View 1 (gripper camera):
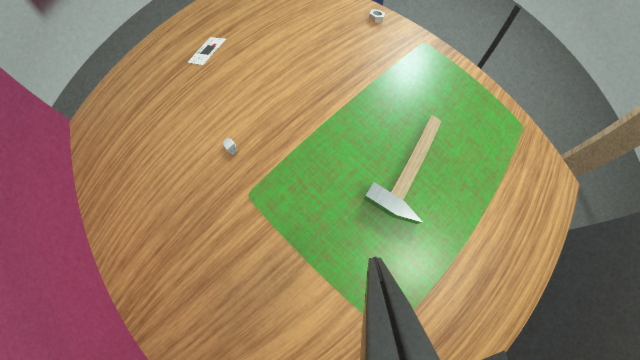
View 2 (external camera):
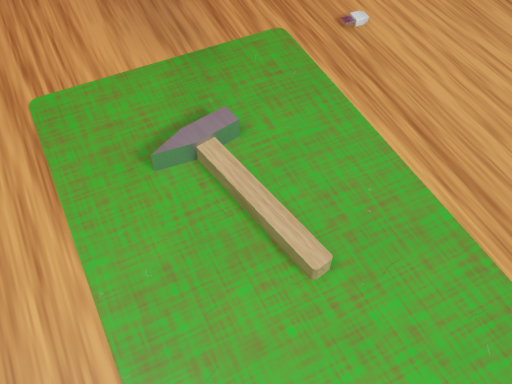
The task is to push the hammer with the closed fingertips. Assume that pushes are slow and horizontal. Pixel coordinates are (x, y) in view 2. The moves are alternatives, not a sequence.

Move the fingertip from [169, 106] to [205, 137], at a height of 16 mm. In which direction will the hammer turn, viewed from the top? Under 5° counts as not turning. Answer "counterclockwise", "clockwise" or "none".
none

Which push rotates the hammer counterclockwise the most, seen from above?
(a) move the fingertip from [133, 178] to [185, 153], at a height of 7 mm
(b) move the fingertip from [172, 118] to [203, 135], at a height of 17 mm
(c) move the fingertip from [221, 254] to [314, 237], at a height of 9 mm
(c)

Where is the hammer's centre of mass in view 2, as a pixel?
[207, 143]

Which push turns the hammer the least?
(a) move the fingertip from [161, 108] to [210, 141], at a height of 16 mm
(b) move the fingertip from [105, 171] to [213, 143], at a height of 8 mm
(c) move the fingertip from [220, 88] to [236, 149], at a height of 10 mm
(a)

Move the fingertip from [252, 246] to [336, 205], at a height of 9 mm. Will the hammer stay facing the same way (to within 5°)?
No

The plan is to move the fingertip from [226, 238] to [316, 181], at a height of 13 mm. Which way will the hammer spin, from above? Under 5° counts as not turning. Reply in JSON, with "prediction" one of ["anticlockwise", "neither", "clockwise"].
{"prediction": "anticlockwise"}
